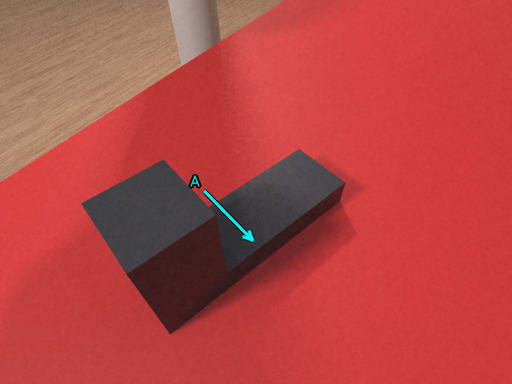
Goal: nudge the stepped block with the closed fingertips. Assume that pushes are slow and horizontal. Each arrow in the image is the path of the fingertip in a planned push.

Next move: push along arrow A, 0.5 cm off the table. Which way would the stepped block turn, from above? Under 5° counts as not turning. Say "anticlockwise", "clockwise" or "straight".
clockwise
